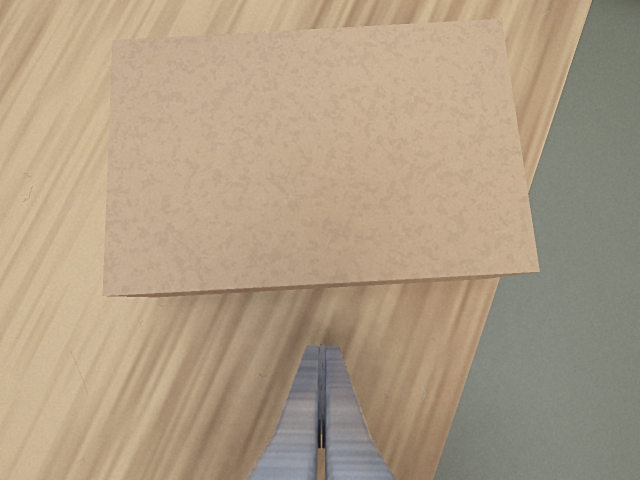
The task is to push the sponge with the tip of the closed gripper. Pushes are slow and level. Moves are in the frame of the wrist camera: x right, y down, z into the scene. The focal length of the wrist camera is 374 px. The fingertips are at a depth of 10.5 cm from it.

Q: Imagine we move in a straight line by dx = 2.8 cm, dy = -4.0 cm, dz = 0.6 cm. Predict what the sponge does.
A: It slides, and turns counterclockwise by about 20° (seen from above).
